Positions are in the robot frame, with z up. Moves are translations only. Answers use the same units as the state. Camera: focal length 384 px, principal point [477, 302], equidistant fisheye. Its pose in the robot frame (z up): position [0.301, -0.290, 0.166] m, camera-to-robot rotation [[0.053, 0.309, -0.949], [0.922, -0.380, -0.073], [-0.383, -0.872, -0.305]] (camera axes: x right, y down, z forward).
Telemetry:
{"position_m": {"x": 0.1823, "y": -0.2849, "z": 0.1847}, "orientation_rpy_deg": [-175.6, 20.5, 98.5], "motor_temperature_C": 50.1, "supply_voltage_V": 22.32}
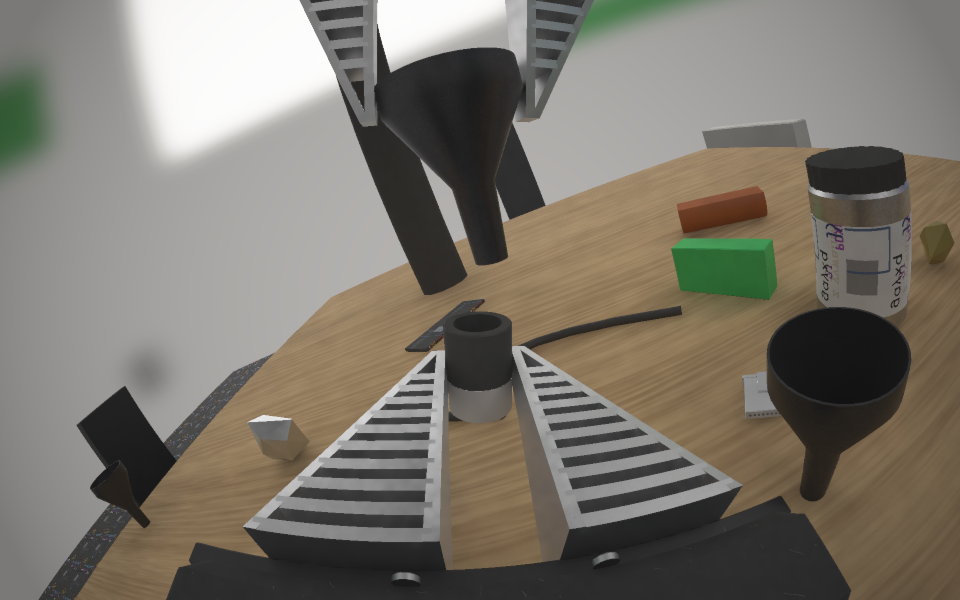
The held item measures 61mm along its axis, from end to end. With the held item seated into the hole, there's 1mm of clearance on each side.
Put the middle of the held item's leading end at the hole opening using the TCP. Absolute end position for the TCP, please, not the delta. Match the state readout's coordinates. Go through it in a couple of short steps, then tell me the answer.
Now at {"x": 0.1823, "y": -0.2849, "z": 0.1847}
Move by {"x": 0.0089, "y": -0.0117, "z": -0.0148}
x: 0.1823 + 0.0089 = 0.1912
y: -0.2849 - 0.0117 = -0.2966
z: 0.1847 - 0.0148 = 0.1699
So: {"x": 0.1912, "y": -0.2966, "z": 0.1699}
